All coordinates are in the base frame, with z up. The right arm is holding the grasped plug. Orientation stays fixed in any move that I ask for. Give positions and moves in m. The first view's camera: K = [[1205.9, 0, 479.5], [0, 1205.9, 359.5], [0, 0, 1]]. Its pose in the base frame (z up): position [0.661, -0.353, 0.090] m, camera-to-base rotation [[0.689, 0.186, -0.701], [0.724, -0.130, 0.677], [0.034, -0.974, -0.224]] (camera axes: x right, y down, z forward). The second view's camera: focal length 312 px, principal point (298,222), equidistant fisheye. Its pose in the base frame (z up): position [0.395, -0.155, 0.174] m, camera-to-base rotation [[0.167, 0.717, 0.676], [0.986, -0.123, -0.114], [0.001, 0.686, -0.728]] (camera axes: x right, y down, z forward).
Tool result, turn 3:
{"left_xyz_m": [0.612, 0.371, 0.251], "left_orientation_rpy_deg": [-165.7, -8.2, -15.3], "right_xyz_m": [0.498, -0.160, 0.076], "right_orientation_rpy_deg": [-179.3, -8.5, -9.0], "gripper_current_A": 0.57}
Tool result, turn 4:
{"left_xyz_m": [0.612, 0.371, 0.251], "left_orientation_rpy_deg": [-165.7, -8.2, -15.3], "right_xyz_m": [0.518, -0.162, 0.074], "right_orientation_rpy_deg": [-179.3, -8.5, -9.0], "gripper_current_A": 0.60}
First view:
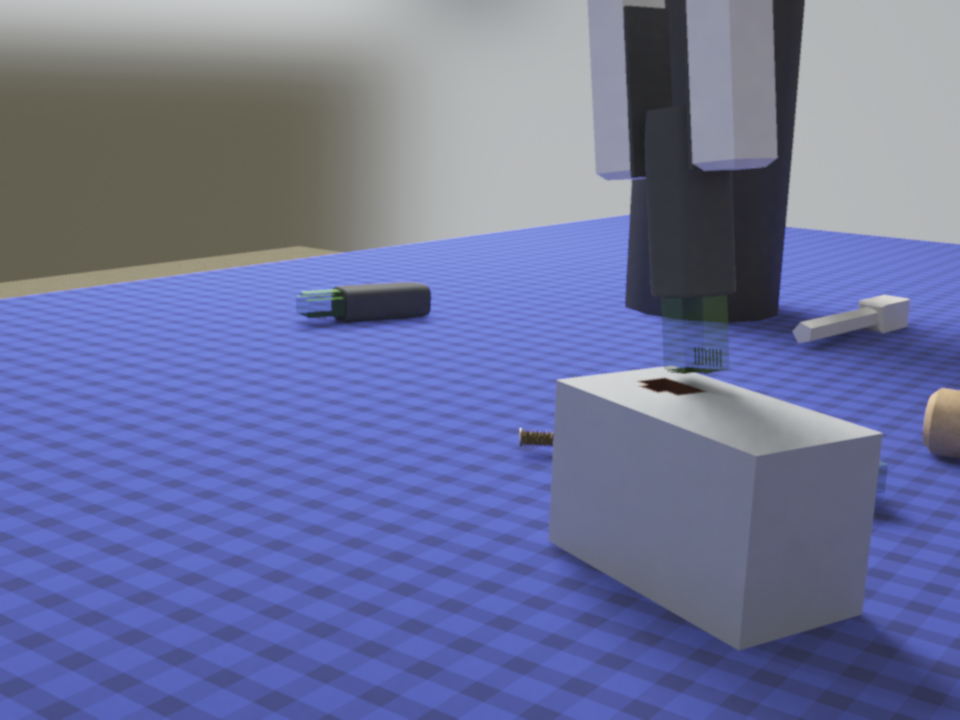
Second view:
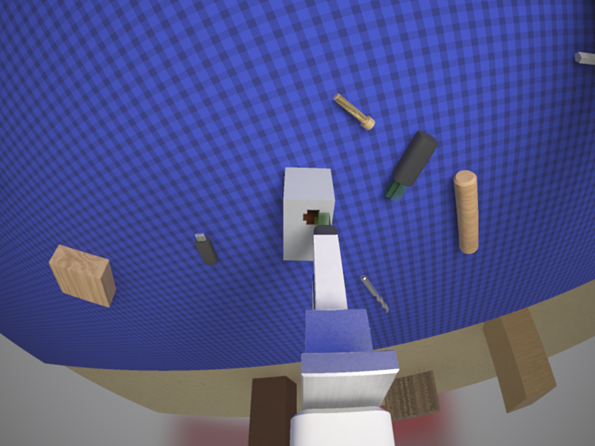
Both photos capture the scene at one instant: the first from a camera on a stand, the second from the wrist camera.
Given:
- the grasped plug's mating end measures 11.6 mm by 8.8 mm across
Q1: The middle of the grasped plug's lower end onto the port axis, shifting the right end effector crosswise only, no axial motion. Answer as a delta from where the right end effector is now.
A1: [-0.001, -0.006, 0.000]
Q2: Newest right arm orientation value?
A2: [-179.3, -8.5, -9.0]
